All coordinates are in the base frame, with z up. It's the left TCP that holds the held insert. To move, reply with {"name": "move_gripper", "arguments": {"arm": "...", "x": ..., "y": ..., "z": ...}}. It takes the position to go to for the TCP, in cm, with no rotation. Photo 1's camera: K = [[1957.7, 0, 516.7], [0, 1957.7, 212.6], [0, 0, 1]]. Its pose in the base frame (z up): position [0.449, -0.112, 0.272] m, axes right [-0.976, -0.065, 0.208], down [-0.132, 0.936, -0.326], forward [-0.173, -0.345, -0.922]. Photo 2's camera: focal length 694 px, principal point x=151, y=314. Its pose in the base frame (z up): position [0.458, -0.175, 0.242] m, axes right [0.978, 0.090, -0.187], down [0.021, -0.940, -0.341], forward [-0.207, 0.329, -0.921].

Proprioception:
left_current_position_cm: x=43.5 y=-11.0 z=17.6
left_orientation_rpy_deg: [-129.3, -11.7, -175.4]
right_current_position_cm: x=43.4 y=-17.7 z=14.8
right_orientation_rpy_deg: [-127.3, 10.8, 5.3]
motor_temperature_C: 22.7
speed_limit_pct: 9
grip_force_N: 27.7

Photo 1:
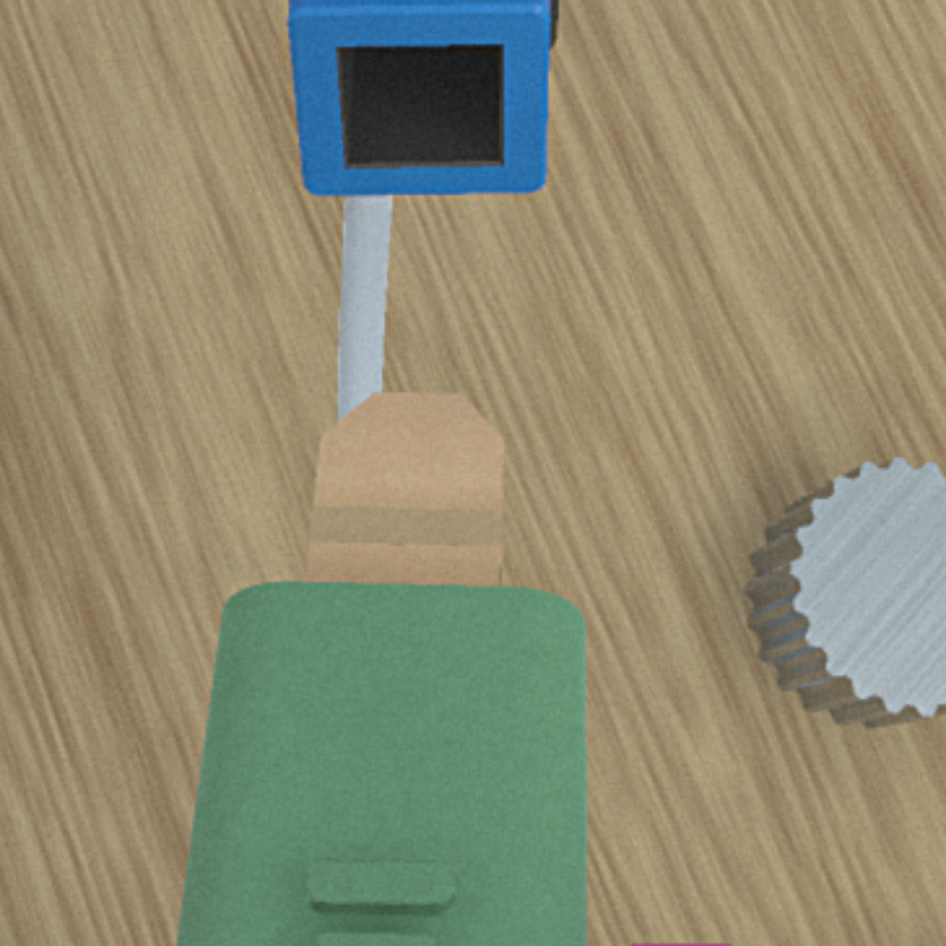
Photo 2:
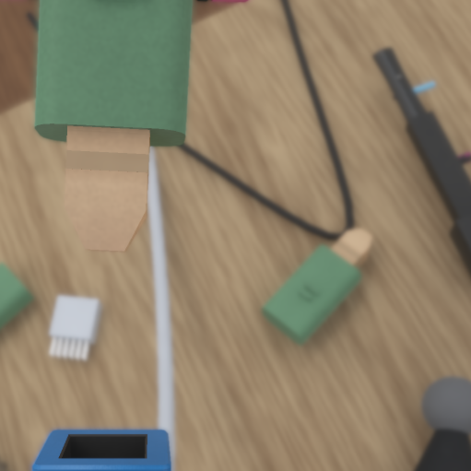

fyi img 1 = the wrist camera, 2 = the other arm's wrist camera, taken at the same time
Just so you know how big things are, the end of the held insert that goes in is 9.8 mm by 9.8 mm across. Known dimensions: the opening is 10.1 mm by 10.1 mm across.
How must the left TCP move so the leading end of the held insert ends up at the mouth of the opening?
{"name": "move_gripper", "arguments": {"arm": "left", "x": 43.5, "y": -13.3, "z": 16.7}}
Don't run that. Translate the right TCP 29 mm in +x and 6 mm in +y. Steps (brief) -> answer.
Now at x=43.4 y=-17.7 z=14.8
Move by x=2.9 y=0.6 z=0.0
x: 43.4 + 2.9 = 46.3
y: -17.7 + 0.6 = -17.1
z: 14.8 + 0.0 = 14.8
Answer: {"name": "move_gripper", "arguments": {"arm": "right", "x": 46.3, "y": -17.1, "z": 14.8}}
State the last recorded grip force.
27.7 N
